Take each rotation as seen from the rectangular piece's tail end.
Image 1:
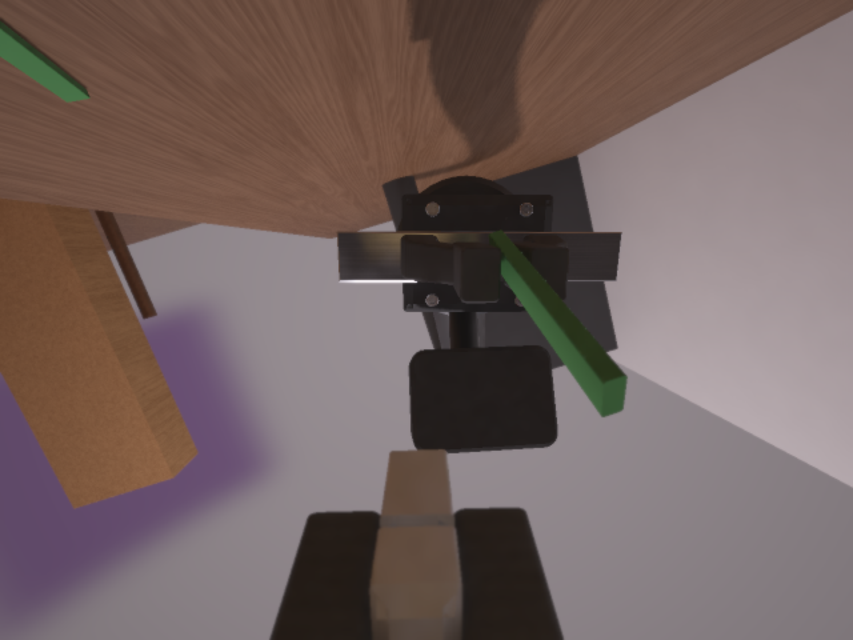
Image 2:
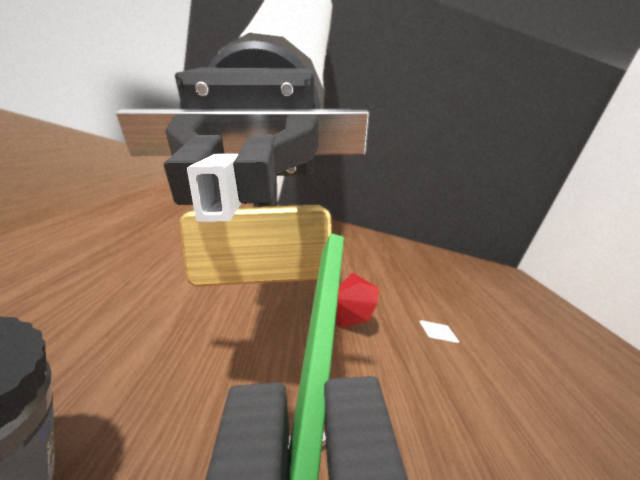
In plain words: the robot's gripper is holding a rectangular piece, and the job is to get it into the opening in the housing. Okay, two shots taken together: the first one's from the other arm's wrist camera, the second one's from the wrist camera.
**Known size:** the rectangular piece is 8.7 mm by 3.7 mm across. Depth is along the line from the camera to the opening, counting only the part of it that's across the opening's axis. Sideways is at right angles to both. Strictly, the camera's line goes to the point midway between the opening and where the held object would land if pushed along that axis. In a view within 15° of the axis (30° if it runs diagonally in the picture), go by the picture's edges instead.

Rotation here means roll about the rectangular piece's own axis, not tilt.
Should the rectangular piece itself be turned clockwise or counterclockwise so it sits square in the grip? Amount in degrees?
Counterclockwise, 14°
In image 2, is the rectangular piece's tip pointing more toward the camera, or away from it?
Away
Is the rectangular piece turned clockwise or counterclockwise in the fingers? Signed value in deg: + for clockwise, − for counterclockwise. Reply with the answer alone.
14
